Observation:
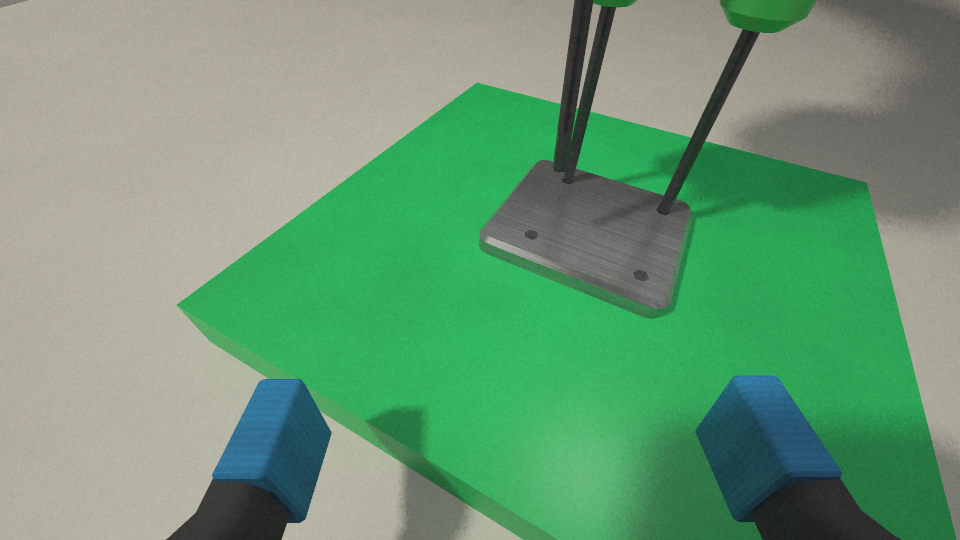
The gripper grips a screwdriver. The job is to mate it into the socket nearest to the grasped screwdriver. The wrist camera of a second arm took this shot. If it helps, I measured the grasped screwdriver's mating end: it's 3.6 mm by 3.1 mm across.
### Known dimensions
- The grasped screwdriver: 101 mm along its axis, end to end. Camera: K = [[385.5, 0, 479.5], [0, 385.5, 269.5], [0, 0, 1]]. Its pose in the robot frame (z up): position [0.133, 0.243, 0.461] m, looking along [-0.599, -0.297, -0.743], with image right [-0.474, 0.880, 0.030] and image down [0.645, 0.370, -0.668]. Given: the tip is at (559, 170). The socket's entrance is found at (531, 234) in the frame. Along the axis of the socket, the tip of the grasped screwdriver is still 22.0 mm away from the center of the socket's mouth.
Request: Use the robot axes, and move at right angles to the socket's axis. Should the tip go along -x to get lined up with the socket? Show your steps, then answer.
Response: Move right ≈ -3.9 mm, along [-0.26, 0.97, 0.00]
Move to the far side ≈ -0.8 mm, along [-0.97, -0.26, 0.00]
x: -3.9 × -0.26 + -0.8 × -0.97 = 1.8 mm
Final answer: No
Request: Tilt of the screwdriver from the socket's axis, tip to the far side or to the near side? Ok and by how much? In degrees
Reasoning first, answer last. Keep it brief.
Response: Tip at (559, 170)
30 mm back along its center line: (579, 29)
If it were straight, that would be at (587, 34)
The difference has a component of 5.6 px to the far side
At about 1.64 px/mm, that's 5.6 / 1.64 = 3.4 mm
Its tail end leans asin(3.4 / 30) = 7° that way, so its tip points to the near side
Final answer: Near side, 7°
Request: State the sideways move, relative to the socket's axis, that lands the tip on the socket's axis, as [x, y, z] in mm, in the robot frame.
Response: [1.8, -3.6, 0.0]
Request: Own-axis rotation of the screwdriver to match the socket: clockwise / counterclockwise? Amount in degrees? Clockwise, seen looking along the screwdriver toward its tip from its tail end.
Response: Unclear from this view: somewhere between 21° clockwise and 8° counterclockwise. I'd look again from closer, or from another side.
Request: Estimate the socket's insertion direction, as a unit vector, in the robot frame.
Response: [0.00, 0.00, -1.00]
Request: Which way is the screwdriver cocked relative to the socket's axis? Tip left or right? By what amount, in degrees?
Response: Right, 3°
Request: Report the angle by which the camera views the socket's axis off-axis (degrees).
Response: 48°
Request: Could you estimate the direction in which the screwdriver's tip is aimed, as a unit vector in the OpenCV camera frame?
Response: [0.00, 0.75, 0.66]
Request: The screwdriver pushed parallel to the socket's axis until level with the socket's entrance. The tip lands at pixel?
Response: (545, 235)
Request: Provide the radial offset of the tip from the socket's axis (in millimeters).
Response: 4.0 mm
